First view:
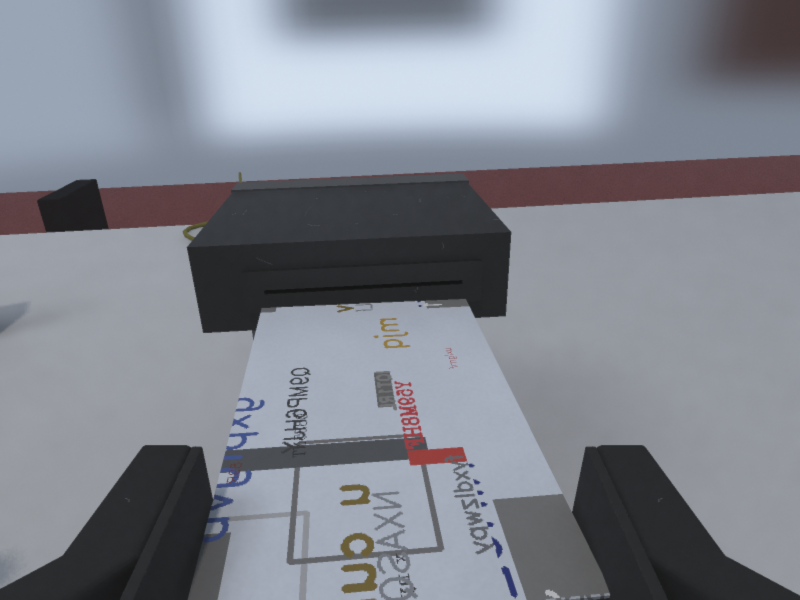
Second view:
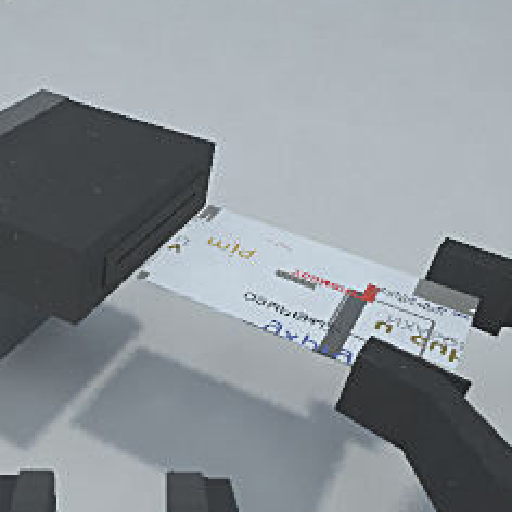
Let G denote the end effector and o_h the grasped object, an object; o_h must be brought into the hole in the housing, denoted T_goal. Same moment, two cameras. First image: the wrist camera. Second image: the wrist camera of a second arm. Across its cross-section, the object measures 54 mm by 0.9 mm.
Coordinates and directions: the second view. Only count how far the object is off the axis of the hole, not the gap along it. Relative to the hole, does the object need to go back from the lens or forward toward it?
Forward toward the lens, 1.4 mm.
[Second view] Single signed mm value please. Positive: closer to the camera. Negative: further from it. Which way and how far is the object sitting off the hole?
-1.4
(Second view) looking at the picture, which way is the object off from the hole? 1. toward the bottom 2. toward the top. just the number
1
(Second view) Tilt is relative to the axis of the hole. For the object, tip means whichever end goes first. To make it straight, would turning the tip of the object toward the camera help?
No
